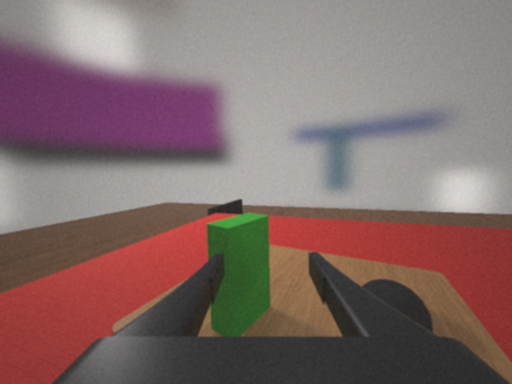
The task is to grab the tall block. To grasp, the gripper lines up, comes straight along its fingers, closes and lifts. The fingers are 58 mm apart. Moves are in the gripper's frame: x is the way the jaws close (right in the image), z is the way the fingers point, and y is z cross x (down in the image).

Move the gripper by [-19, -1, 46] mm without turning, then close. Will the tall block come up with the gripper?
No.
